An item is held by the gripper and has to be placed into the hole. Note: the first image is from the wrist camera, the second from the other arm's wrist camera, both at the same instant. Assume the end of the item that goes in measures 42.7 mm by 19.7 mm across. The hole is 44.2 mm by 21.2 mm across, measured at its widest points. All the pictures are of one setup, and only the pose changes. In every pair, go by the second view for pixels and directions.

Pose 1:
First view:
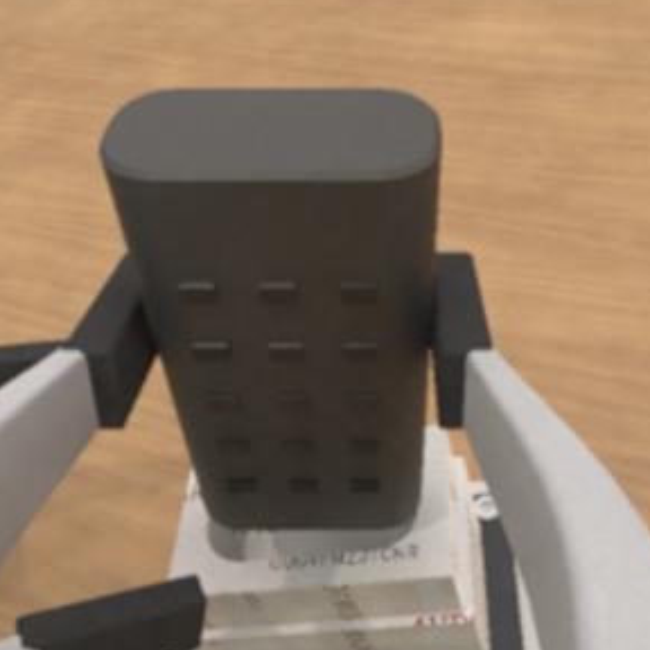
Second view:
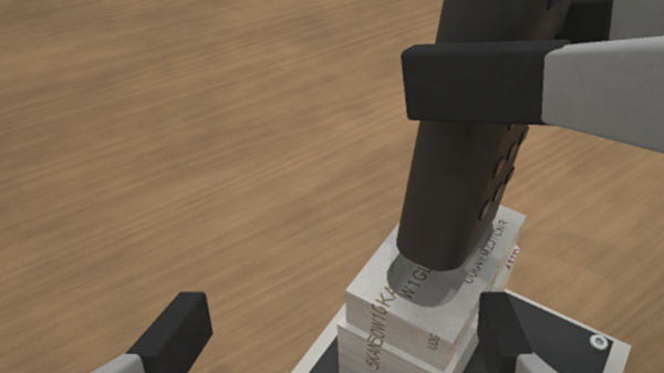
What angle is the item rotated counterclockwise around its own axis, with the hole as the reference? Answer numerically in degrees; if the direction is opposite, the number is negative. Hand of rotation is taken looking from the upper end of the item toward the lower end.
1
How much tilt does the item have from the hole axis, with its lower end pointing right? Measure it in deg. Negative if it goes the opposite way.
-3
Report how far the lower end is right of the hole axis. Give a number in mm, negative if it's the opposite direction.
0.4
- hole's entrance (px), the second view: [442, 250]
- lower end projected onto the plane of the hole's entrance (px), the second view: [445, 245]
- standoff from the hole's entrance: 7.2 mm

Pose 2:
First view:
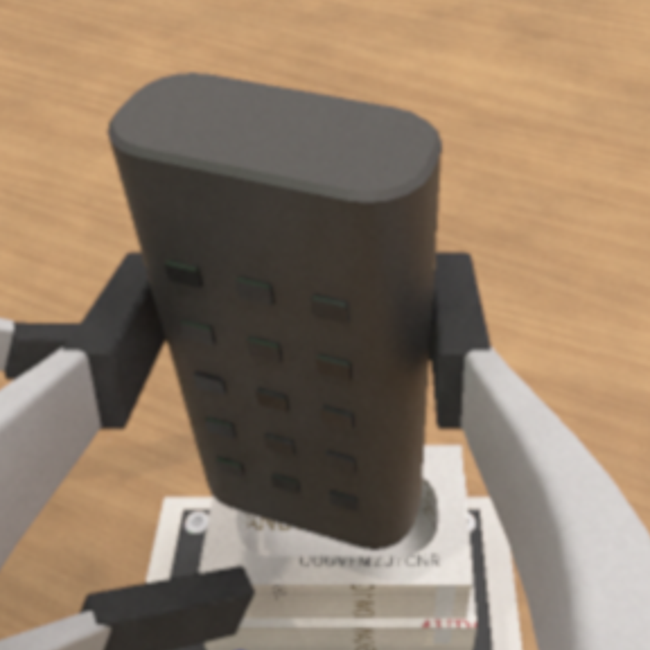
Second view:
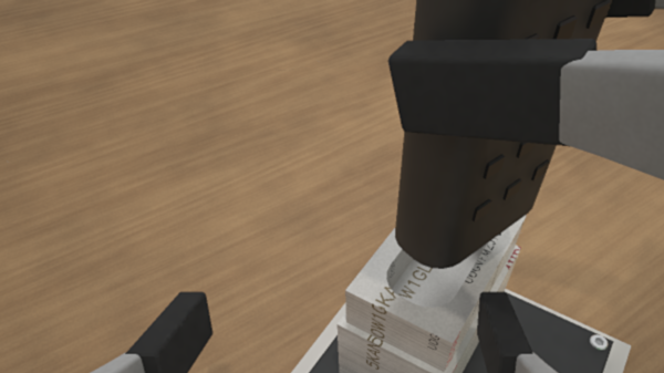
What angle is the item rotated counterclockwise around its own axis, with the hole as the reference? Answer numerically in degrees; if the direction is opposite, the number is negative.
-18
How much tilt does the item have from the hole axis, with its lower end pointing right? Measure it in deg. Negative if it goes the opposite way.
0
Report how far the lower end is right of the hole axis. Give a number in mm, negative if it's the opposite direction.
4.6
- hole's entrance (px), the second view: [442, 250]
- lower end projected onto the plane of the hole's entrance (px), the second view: [454, 266]
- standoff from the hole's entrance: 19.8 mm

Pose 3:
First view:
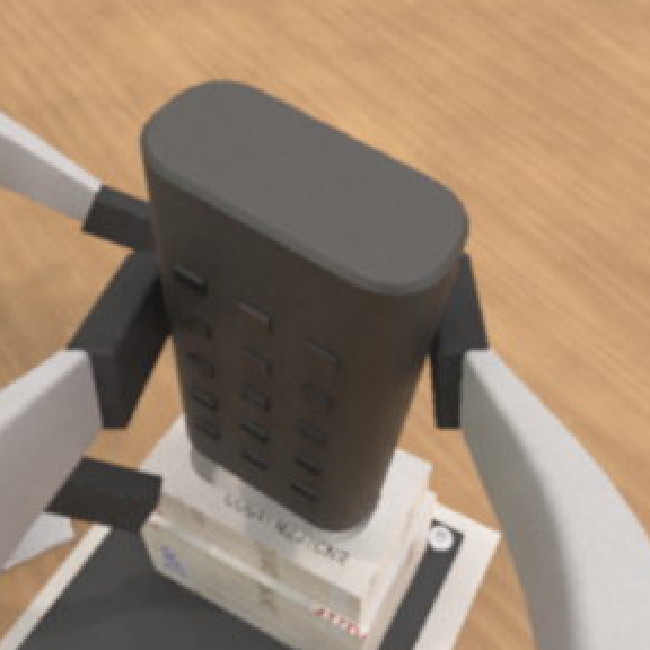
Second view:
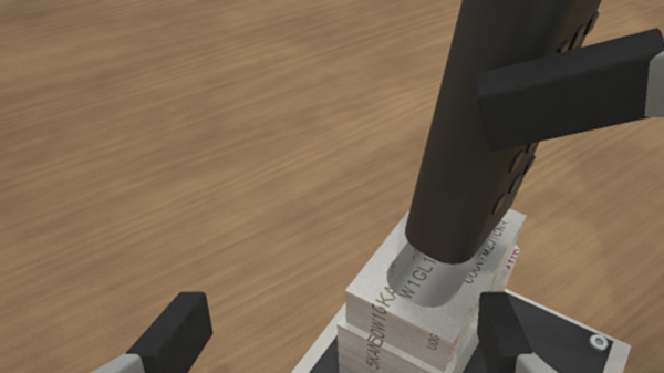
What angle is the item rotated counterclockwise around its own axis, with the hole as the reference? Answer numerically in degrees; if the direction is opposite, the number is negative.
-3
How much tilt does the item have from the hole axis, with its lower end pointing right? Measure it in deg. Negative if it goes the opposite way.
-5
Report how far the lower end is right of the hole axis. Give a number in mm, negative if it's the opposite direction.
3.2
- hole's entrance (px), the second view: [442, 250]
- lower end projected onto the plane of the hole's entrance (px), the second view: [453, 249]
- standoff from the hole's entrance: 13.7 mm
